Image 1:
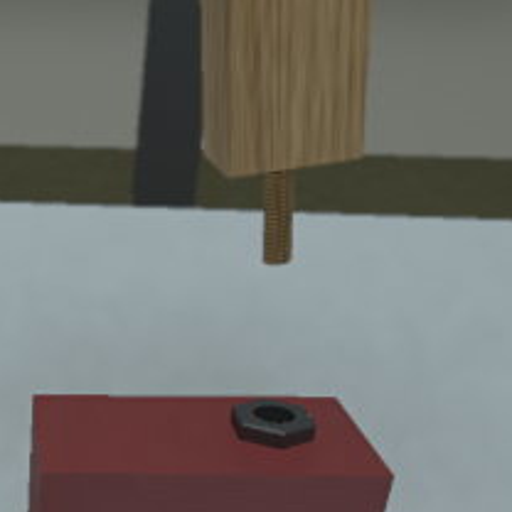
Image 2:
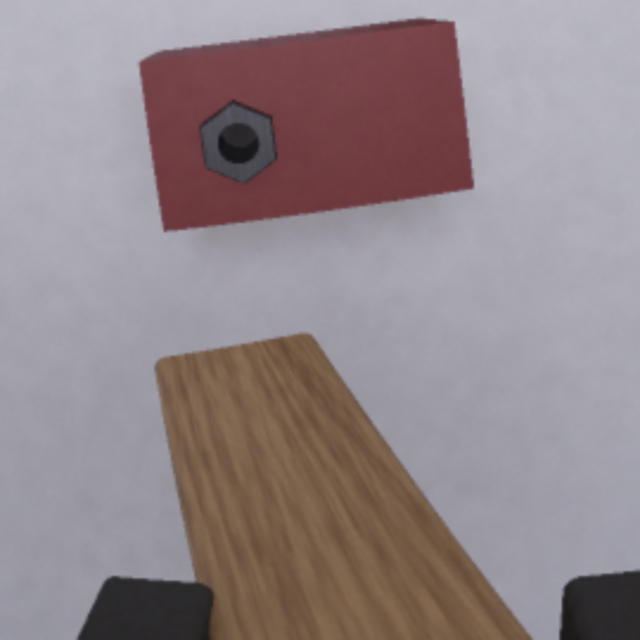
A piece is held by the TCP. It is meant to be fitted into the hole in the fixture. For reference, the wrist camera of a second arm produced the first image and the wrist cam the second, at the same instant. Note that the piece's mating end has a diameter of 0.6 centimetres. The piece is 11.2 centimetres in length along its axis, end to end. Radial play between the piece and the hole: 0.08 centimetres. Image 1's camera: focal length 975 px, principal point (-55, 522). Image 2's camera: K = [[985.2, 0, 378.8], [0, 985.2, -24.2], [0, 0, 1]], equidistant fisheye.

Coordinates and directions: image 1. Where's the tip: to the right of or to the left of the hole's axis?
Left
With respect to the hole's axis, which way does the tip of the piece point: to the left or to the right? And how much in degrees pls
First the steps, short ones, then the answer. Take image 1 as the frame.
Tip at (277, 261)
30 mm back along its center line: (279, 103)
If it were straight, that would be at (304, 101)
The difference has a component of 24.3 px to the left
At about 5.62 px/mm, that's 24.3 / 5.62 = 4.3 mm
Its back end leans asin(4.3 / 30) = 8° that way, so its tip points to the right
=> Right, 8°
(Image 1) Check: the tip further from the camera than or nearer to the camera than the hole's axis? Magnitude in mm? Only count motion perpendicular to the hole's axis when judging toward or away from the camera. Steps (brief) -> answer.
Tip at (277, 261), hole at (274, 414)
Gap along the axis ≈ 16.9 mm
Pushed straight in, it lands at (263, 340)
Its miss has a component of 71.4 px further from the camera
Scale that way ≈ 1.94 px/mm
Offset = 71.4 / 1.94 = 36.8 mm
=> Further, 36.8 mm
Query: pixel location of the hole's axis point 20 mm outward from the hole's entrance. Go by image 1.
(294, 306)
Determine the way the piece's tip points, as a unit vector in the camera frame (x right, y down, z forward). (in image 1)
[0.16, 0.85, 0.51]
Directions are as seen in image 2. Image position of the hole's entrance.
(238, 143)
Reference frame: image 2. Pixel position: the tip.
(228, 370)
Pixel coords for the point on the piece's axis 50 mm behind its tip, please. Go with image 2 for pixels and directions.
(283, 509)
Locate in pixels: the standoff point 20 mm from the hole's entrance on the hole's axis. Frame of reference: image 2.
(236, 161)
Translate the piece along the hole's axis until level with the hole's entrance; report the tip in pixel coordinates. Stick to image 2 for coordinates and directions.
(230, 338)
